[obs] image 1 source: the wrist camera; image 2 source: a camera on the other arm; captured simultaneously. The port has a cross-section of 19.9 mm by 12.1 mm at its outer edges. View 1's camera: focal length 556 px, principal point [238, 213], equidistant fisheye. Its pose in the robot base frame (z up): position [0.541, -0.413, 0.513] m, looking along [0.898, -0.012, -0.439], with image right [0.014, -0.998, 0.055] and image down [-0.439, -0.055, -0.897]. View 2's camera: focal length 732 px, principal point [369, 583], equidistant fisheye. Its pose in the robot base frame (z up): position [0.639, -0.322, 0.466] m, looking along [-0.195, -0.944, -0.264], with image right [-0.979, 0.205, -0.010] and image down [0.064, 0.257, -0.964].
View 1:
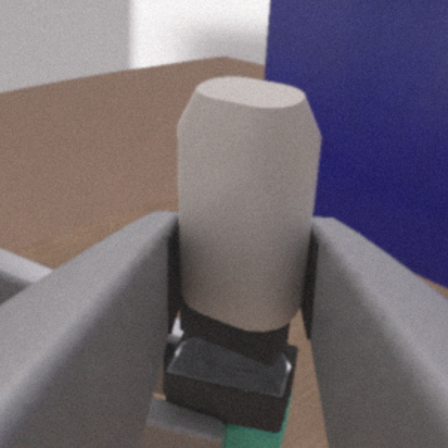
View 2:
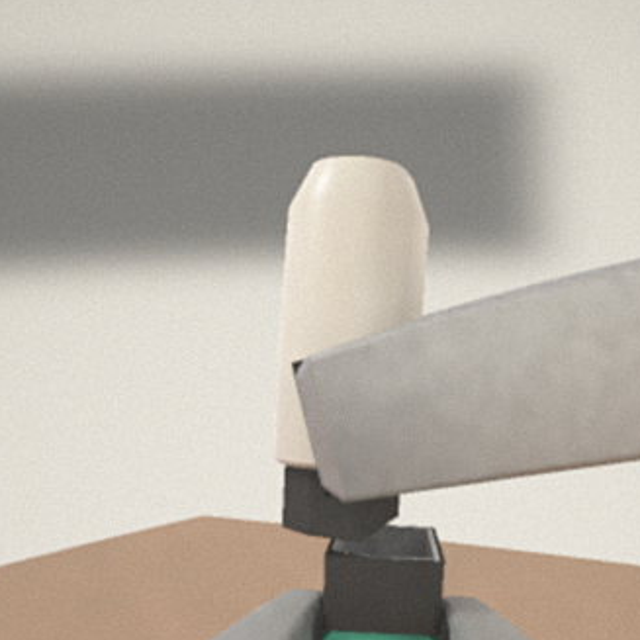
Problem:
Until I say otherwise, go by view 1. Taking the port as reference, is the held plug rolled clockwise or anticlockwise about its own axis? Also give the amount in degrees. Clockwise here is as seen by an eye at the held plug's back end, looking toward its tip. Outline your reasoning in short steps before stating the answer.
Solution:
Across its tip, its midline runs from [195, 314] to [285, 348]
Matched to the port, that would run from [190, 321] to [288, 340]
So it's rolled about 14° clockwise
So: Clockwise, 14°
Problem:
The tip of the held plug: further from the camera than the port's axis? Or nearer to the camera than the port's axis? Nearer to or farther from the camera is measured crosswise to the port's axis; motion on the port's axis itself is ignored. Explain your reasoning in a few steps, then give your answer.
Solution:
View 1: tip at [238, 331], port at [232, 360]
View 2: tip at [340, 524], port at [385, 540]
Let g be the gap along the axis, d the offset away from view 1's camera, and s the offset to the right in view 1
s ≈ 0.8 mm
In view 1 it looks 5.6 mm out along the axis: 0.72 g + 0.69 d = 5.6
In view 2 it looks 1.8 mm out along the axis: 0.98 g - 0.04 d + 0.2 s = 1.8
Solving: g = 1.9 mm, d = 6.1 mm
So: Further
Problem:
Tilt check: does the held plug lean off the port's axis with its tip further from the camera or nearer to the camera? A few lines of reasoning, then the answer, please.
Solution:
If it were straight, the held plug would be seen about 49° from end-on
It's seen about 47° from end-on
Its back end leans 49 - 47 = 2° nearer to the camera, so its tip points further from the camera
So: Further
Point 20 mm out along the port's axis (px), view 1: [237, 270]
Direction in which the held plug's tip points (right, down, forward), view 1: [-0.04, 0.86, 0.51]
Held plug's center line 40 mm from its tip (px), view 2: [361, 221]
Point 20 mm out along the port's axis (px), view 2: [392, 389]
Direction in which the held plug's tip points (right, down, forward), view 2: [-0.07, 0.96, 0.27]
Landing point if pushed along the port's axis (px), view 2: [340, 538]
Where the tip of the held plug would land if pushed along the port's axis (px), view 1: [238, 338]
